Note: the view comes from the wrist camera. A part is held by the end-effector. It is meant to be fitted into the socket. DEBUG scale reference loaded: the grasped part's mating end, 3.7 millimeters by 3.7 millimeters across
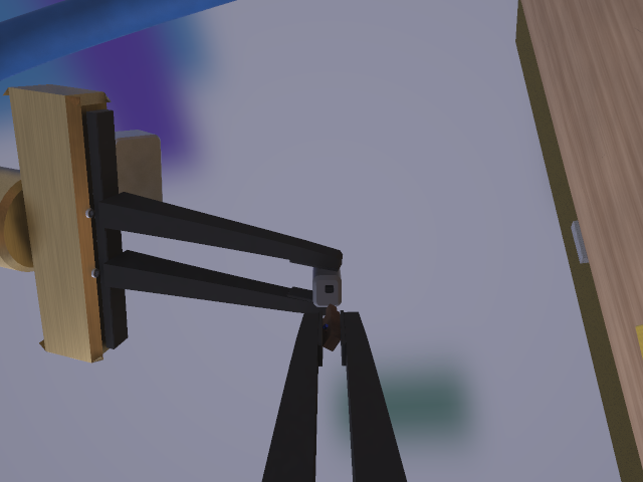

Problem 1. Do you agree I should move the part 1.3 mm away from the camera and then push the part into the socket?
No. Roll the part 31° counterclockwise, as seen from its tail end. Then make that move, and slide it straight in.
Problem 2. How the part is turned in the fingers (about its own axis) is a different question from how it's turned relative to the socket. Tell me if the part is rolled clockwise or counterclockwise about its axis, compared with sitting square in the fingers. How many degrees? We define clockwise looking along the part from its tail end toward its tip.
Unclear from this view: probably between 60° clockwise and 27° clockwise. A closer look or another angle would help.
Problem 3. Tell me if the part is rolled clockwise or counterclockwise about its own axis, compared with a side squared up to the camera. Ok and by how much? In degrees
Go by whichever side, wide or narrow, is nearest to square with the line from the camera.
Hard to tell from this view: probably between 43° clockwise and 9° clockwise. A closer look or another angle would help.
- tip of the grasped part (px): (331,308)
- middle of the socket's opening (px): (329,289)
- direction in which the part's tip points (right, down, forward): [-0.01, -0.36, 0.93]
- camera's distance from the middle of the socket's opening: 23.1 cm
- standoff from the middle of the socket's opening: 21.6 mm
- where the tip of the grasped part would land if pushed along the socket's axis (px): (330,286)
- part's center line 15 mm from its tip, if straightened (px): (332,326)
